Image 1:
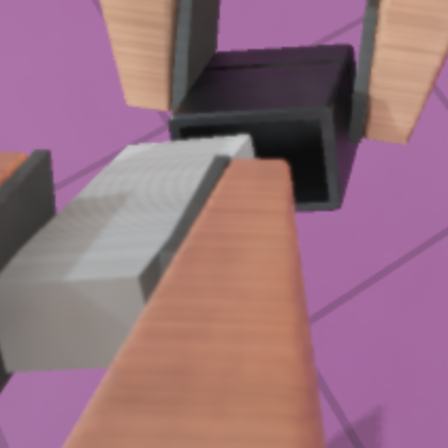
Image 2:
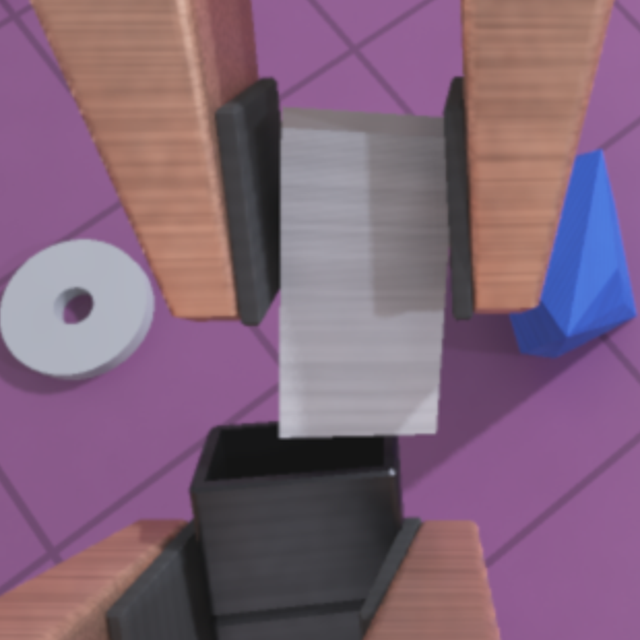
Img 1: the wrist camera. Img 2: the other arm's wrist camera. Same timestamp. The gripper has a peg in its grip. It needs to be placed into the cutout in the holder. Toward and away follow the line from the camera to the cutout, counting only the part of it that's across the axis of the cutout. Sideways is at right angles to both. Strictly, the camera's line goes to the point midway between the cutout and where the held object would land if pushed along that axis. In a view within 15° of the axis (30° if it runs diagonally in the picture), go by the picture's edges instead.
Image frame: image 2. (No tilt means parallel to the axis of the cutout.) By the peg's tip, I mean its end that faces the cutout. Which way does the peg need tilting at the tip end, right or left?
Right
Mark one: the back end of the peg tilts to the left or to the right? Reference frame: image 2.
right
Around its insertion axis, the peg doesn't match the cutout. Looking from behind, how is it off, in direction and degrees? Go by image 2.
Counter-clockwise by 4°
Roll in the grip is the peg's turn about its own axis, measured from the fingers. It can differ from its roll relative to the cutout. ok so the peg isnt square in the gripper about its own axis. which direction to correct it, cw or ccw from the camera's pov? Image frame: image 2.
cw
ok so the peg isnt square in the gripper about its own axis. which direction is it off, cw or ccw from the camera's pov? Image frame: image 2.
ccw
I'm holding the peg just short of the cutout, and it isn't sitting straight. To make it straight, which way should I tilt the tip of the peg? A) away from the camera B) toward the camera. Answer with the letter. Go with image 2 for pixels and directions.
B
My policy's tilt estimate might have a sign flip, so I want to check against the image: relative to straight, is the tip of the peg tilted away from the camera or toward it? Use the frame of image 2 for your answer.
The tip is tilted away from the camera.
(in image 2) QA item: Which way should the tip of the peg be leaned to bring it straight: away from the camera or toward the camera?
The tip should be leaned 2° toward the camera.
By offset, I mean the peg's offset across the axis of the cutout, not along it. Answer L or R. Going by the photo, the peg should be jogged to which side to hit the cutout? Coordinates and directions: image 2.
L
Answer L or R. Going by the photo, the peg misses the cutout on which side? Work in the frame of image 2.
R
